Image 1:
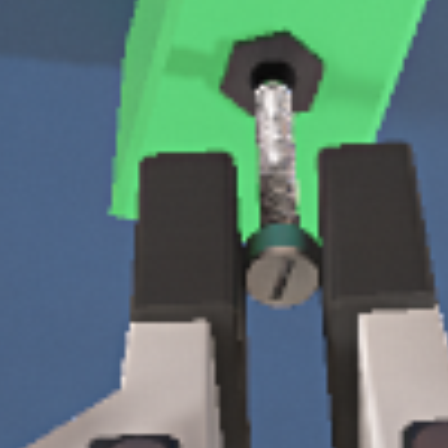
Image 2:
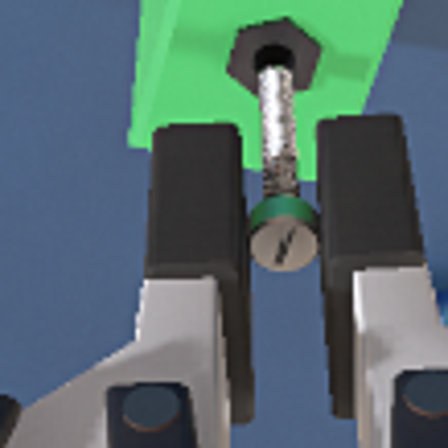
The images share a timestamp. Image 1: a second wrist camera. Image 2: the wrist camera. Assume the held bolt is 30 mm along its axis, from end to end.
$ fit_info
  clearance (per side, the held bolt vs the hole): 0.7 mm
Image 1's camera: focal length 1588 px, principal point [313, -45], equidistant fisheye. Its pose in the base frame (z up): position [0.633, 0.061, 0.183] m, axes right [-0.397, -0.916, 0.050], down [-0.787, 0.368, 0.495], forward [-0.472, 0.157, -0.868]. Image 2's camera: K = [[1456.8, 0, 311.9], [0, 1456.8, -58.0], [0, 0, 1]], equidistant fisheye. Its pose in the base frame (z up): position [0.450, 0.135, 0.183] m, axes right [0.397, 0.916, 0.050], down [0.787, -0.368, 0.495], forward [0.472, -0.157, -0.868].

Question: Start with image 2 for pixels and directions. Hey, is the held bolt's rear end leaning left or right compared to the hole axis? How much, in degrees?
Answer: 0°

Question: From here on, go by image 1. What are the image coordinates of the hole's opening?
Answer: [272, 79]

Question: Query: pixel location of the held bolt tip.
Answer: [273, 96]

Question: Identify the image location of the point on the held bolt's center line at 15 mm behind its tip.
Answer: [277, 182]

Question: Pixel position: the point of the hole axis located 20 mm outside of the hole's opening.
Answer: [278, 192]

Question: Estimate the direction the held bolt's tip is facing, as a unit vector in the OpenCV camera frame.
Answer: [-0.05, -0.49, 0.87]

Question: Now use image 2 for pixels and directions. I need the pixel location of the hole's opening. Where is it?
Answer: [274, 62]

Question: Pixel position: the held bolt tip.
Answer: [275, 78]

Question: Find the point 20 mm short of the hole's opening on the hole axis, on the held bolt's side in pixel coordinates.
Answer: [279, 165]

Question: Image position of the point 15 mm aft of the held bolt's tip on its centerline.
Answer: [279, 157]

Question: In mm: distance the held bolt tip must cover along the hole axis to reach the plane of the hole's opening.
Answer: 3.4 mm

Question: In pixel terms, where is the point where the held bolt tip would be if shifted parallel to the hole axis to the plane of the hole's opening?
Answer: [274, 62]

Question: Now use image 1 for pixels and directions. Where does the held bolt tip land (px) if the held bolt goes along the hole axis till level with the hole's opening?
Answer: [272, 79]
